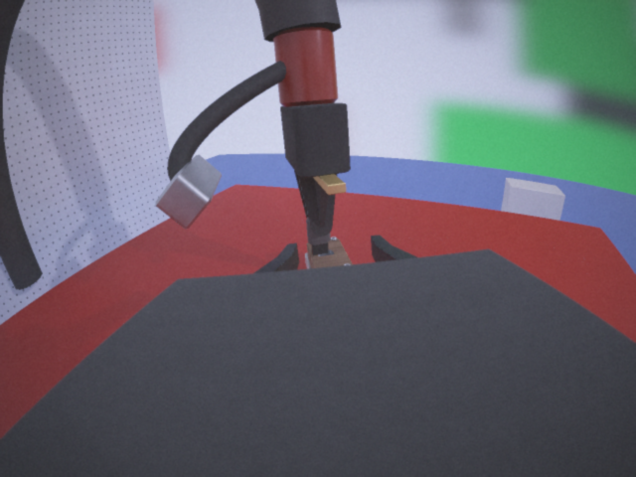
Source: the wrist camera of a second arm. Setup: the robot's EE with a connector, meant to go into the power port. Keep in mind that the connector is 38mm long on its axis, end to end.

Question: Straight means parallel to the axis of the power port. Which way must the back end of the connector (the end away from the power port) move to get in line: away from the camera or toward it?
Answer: Away from the camera
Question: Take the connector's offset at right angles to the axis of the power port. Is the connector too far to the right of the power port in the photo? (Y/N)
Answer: N
